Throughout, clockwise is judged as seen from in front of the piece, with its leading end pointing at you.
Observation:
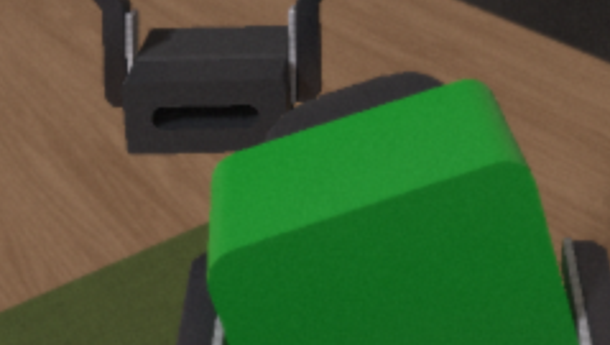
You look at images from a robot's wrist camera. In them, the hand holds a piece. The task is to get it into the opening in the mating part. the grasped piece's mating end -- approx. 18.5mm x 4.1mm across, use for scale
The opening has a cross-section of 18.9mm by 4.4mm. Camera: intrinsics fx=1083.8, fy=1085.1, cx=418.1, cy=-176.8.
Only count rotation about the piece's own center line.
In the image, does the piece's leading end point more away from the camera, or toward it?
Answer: Away
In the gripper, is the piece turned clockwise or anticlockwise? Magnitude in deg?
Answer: Clockwise, 14°
